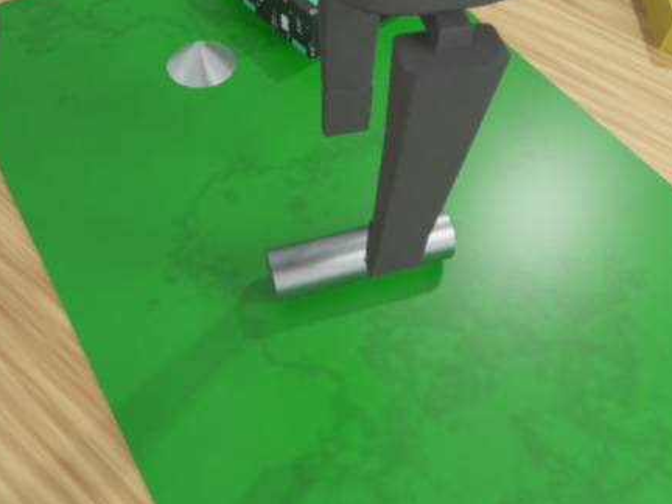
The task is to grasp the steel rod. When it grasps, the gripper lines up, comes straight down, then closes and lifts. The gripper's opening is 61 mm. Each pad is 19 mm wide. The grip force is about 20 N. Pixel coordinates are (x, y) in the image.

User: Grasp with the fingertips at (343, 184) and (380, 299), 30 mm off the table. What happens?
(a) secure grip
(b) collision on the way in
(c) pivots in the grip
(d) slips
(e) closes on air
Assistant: e
